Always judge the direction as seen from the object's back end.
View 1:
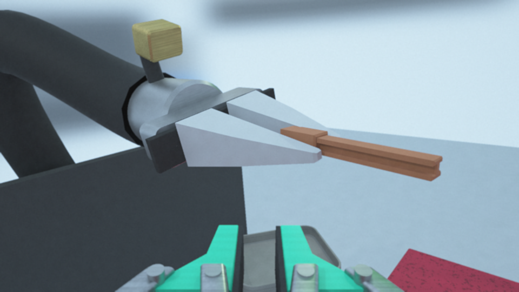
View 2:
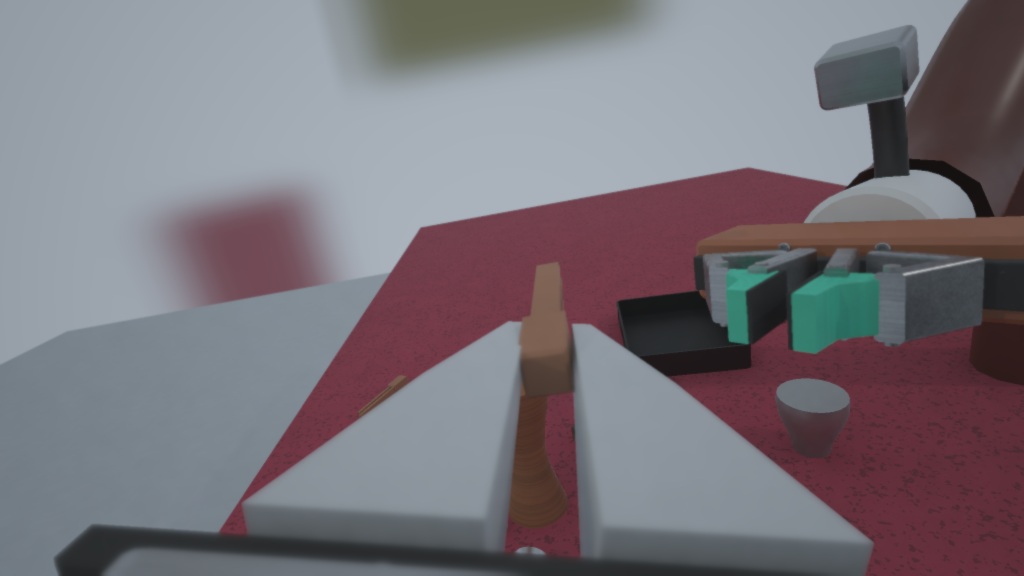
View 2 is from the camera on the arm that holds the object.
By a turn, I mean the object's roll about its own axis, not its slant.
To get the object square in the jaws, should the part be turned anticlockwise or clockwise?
clockwise
